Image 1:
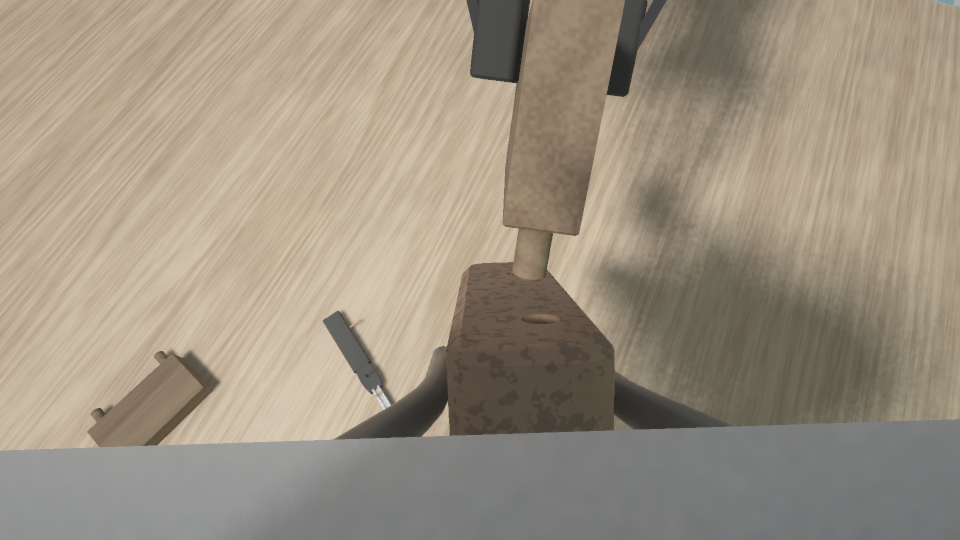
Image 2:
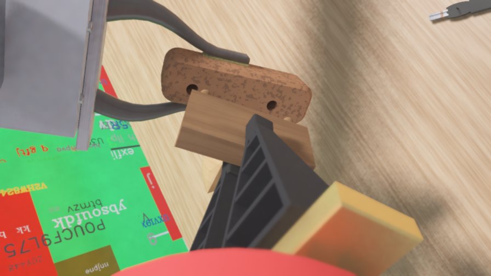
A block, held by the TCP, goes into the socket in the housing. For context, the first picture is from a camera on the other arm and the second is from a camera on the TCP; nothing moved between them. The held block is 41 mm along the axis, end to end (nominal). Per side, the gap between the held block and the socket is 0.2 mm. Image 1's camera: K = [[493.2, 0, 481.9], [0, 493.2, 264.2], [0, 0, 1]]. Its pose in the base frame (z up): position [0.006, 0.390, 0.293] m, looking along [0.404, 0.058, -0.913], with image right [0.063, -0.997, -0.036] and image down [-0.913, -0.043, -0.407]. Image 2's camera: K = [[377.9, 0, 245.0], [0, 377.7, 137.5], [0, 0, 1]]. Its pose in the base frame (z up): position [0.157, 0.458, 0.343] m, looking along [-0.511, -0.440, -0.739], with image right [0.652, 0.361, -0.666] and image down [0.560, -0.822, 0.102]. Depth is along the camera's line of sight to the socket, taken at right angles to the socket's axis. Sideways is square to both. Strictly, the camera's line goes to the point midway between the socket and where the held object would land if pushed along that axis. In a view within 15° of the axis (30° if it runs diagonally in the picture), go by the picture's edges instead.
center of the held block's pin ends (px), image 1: (524, 239)
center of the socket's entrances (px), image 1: (527, 291)
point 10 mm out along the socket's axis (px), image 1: (526, 241)
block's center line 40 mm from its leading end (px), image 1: (557, 27)
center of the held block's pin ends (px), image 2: (247, 107)
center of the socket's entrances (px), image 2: (233, 98)
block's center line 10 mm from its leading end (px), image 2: (247, 118)
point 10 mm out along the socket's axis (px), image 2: (237, 105)
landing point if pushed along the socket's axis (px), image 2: (243, 100)
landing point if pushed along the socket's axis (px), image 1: (525, 286)
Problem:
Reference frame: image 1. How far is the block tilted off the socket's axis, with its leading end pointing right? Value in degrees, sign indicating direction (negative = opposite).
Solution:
-9.7
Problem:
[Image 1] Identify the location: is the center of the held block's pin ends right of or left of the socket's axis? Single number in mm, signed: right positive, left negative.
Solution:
-0.4
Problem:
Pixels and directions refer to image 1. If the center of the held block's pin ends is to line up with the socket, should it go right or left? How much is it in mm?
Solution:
right, 0.4 mm
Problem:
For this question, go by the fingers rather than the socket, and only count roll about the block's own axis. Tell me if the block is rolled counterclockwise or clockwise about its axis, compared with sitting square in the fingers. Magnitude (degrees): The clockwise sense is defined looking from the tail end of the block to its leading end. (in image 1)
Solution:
counterclockwise, 9.5°
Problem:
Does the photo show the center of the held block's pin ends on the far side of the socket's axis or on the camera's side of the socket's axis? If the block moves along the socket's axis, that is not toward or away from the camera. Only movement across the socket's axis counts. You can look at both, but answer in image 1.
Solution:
far side
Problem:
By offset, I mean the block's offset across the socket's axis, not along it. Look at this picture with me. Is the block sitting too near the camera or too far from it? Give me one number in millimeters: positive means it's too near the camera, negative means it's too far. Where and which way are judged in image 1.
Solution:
-5.4 mm
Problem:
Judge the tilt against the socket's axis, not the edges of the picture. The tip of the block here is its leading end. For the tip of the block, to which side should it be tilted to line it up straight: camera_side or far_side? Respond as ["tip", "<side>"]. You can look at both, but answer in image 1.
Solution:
["tip", "camera_side"]
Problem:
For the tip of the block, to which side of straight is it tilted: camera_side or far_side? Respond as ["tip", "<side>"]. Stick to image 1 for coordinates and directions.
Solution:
["tip", "far_side"]
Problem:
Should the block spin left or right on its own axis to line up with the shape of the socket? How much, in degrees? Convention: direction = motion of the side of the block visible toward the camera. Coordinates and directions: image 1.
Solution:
right, 2.7°
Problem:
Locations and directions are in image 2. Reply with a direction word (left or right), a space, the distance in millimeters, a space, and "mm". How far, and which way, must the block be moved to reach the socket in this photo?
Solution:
left 4.0 mm
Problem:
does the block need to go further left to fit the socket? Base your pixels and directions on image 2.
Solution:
yes
